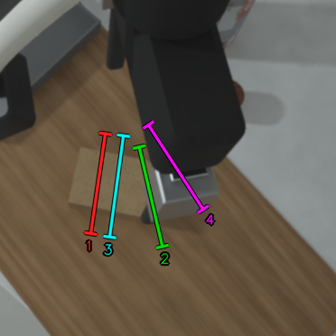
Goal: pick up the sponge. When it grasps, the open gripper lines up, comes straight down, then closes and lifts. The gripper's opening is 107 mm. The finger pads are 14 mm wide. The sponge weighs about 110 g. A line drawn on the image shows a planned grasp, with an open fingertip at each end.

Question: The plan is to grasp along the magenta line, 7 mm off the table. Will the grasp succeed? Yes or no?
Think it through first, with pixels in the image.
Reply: Open fingertips: (148, 124) and (203, 209)
Way in: clear.
Between the pads: nothing. They close 4 mm to the side of it.
Answer: No
